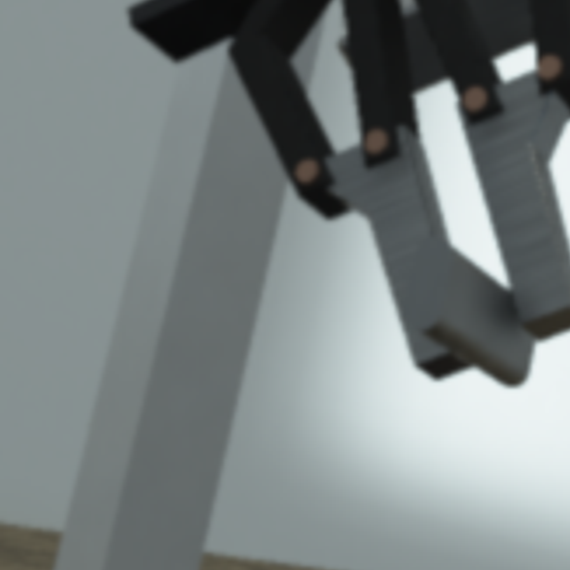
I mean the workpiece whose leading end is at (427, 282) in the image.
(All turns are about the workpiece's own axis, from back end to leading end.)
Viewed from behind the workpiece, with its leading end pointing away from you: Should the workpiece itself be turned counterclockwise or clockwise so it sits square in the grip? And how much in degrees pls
29 degrees clockwise
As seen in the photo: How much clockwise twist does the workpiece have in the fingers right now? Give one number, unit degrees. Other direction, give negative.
29
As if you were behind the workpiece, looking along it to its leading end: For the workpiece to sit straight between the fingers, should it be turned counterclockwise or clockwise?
Clockwise
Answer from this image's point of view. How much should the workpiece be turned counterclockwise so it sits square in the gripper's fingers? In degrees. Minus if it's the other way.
29
